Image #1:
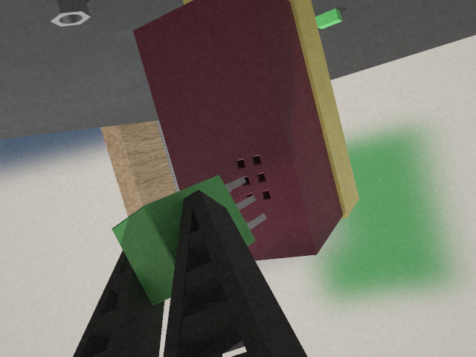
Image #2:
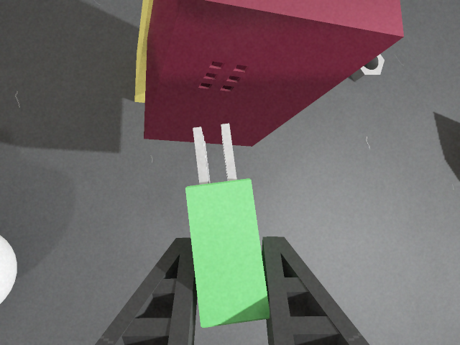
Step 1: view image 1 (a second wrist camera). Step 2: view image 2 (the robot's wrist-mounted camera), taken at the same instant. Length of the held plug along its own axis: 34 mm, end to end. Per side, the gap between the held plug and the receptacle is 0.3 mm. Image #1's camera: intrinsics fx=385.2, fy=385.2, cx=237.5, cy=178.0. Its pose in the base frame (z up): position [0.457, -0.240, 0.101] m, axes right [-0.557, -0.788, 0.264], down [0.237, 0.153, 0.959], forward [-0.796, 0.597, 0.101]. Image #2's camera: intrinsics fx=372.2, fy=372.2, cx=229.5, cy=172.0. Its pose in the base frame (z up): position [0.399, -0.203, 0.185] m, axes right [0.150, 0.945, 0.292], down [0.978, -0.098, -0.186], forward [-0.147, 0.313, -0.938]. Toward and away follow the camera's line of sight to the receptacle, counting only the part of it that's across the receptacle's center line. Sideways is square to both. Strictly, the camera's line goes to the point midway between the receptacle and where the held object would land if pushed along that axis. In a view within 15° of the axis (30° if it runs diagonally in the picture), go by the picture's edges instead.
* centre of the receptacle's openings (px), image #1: (253, 179)
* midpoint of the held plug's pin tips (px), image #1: (245, 202)
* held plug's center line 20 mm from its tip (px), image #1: (195, 231)
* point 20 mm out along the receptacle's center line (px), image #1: (219, 197)
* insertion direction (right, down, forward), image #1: [0.44, -0.21, 0.87]
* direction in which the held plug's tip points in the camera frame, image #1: [0.53, -0.24, 0.81]
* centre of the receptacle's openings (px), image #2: (222, 77)
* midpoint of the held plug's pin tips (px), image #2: (212, 134)
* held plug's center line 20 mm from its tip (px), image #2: (225, 237)
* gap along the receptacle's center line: 13.8 mm
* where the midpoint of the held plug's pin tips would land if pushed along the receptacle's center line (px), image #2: (212, 68)
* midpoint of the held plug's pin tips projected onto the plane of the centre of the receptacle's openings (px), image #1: (266, 189)

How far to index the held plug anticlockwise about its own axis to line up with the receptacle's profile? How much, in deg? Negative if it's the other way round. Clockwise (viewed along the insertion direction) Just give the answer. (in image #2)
-17

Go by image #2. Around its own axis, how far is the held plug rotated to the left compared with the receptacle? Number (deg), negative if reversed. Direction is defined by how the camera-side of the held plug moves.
+17

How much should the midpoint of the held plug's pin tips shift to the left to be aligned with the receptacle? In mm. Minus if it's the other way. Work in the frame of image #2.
-2.1

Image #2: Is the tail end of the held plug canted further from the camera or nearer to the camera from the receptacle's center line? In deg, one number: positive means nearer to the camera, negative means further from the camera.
-1

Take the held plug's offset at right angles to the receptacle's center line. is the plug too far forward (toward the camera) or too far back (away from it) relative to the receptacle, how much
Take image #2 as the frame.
too far forward, 4.3 mm

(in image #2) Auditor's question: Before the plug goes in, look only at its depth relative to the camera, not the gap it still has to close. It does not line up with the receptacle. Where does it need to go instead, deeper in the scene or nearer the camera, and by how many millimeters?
Deeper in the scene, 4.3 mm

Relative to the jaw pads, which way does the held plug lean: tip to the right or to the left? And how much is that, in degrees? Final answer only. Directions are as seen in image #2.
left, 7°

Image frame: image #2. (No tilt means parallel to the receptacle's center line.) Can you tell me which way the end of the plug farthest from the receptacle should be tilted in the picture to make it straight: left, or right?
Left

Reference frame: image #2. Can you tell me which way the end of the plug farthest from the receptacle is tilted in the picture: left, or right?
Right
